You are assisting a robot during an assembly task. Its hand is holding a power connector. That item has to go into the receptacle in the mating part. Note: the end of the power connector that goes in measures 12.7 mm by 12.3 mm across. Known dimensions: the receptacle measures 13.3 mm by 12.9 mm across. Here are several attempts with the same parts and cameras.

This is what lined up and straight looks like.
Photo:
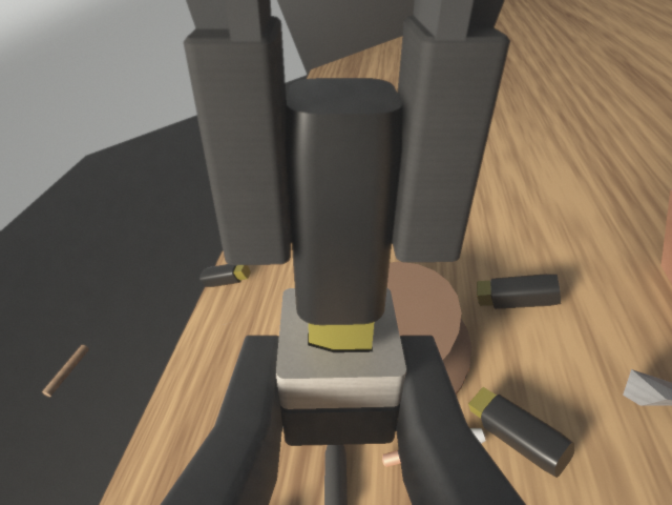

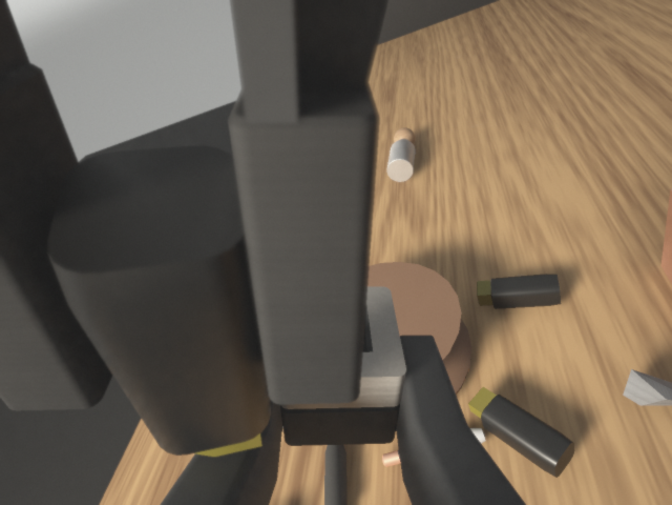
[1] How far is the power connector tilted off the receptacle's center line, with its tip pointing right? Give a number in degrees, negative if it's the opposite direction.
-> -2

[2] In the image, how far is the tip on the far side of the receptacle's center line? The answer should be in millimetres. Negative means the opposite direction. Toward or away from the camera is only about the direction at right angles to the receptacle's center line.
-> -17.8

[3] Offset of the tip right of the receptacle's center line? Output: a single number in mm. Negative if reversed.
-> -23.5

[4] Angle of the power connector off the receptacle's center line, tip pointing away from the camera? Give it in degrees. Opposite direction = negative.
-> 10
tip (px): [219, 416]

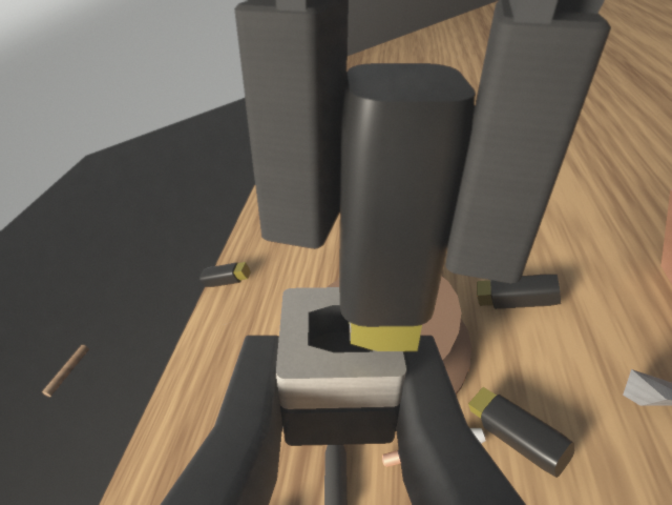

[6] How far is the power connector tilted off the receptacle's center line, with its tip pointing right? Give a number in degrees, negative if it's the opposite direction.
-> 0

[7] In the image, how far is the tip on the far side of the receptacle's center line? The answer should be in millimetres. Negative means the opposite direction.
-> -2.0

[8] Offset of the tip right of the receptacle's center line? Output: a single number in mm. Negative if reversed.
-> 8.4

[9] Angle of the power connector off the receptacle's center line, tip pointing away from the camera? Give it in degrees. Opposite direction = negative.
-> 1
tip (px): [380, 326]

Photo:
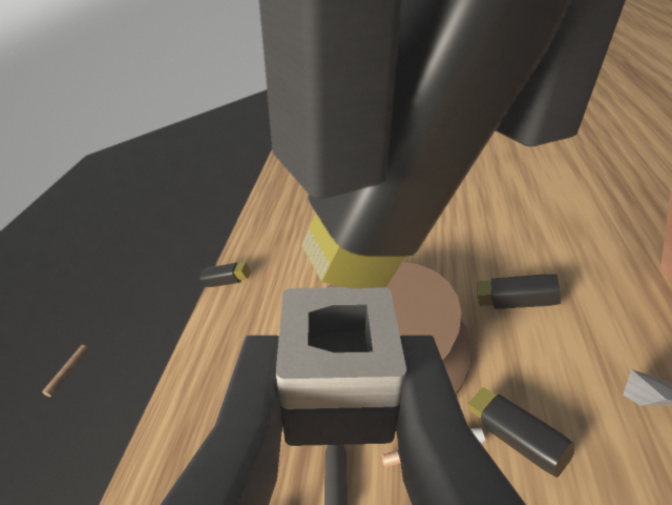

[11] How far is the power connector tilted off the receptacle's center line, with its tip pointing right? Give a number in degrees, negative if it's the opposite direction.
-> -22

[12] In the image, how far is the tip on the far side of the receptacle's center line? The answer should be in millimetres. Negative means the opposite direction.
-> -3.2

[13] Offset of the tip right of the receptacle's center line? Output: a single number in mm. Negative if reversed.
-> 0.2

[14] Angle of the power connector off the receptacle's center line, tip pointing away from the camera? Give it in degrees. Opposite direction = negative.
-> -2
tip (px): [341, 263]

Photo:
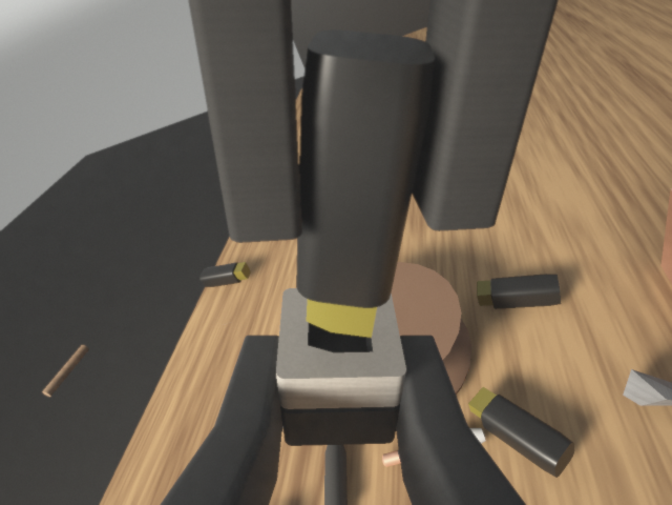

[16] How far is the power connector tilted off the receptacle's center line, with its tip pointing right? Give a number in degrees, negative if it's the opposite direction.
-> -4

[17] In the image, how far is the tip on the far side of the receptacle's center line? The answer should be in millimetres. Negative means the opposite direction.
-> -2.0

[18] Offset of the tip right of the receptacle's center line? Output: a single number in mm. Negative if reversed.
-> 0.3

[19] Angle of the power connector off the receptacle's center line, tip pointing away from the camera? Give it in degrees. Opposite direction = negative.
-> 0
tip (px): [340, 309]

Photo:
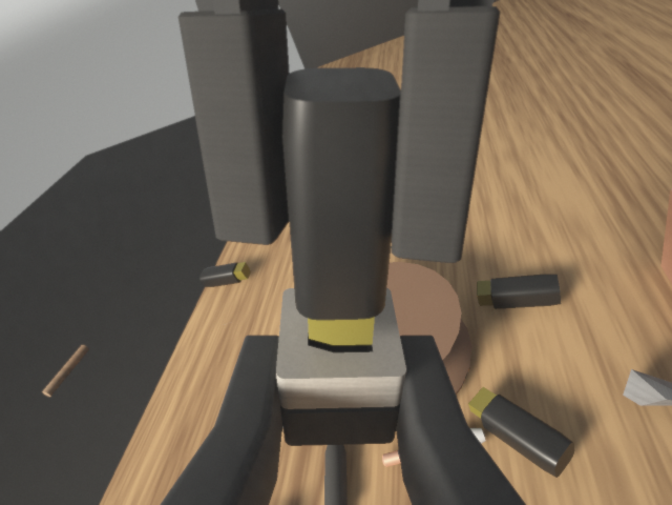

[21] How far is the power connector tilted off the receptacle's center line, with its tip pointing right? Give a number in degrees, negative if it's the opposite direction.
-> 0

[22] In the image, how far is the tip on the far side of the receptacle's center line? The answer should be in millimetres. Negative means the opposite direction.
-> -0.3

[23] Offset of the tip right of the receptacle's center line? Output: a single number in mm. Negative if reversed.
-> 0.0

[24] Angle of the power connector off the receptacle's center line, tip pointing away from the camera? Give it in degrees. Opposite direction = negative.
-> 0
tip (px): [339, 322]

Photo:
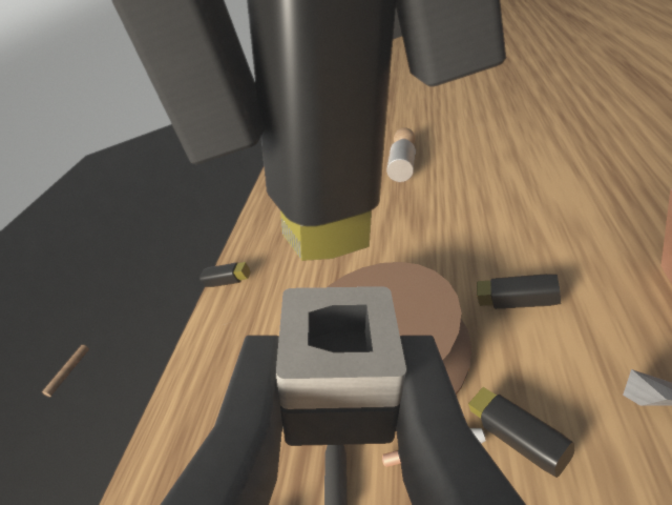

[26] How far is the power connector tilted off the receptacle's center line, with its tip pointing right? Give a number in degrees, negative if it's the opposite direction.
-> 0

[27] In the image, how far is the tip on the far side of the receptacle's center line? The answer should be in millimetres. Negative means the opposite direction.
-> 2.8

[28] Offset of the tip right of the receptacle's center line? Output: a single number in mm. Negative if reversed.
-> -3.2

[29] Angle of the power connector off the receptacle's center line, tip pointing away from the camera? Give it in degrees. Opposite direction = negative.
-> 0
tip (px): [322, 238]

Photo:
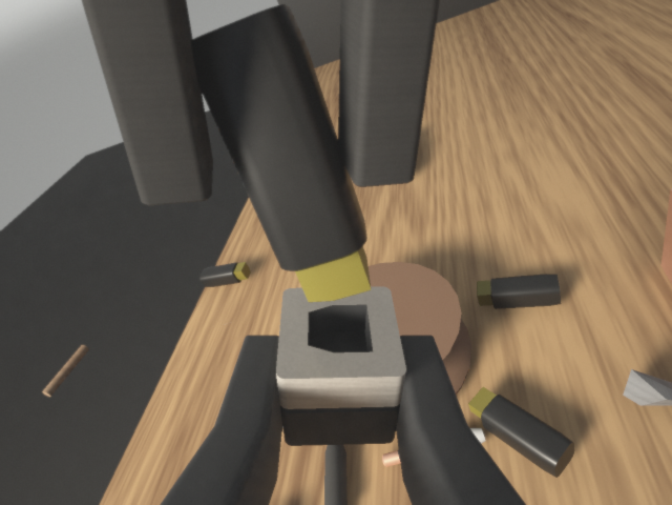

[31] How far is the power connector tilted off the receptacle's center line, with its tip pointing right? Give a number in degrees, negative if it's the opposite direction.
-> 19

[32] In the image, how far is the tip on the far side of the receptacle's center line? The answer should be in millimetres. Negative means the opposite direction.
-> 2.2

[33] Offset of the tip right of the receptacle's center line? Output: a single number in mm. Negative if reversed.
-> -0.1

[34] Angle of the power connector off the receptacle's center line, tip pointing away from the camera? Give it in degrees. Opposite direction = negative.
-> -10
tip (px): [339, 282]
